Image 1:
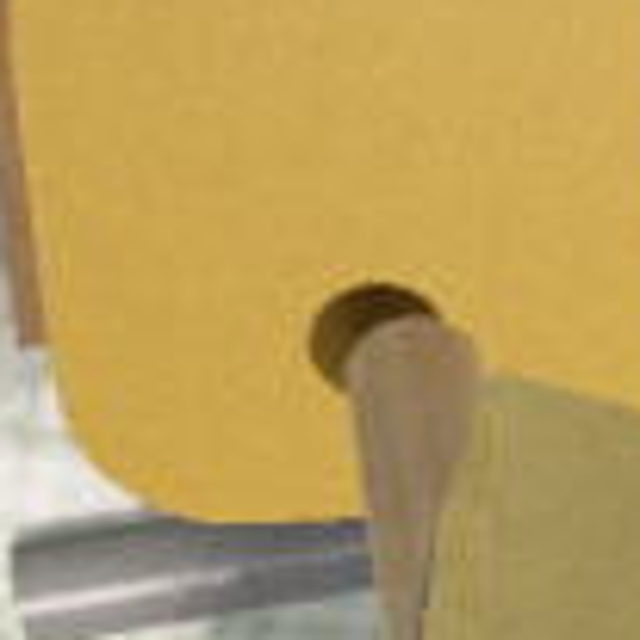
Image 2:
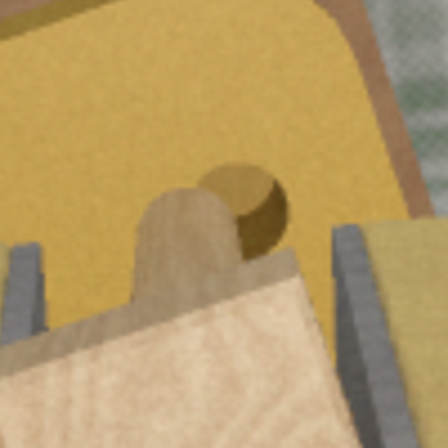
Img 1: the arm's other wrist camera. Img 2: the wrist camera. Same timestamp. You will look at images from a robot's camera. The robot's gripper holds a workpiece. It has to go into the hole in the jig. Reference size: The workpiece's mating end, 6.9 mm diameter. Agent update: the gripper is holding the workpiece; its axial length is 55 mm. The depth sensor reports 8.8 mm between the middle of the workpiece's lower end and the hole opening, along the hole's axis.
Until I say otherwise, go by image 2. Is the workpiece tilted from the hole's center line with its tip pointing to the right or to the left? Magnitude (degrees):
0°
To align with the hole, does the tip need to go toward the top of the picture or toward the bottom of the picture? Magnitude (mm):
0 mm
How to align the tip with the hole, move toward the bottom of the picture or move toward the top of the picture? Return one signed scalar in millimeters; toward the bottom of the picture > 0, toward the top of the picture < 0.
0
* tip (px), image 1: [414, 374]
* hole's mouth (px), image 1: [377, 341]
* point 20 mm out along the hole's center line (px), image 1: [413, 567]
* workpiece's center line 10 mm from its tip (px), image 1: [435, 489]
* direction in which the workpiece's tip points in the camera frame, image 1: [-0.20, -0.64, 0.74]
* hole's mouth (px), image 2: [238, 212]
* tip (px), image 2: [187, 237]
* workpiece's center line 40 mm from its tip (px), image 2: [191, 395]
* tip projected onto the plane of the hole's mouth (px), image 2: [185, 213]
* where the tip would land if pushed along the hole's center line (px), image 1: [398, 282]
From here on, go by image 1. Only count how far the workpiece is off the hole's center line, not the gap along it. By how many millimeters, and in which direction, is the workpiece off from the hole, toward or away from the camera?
3 mm toward the camera
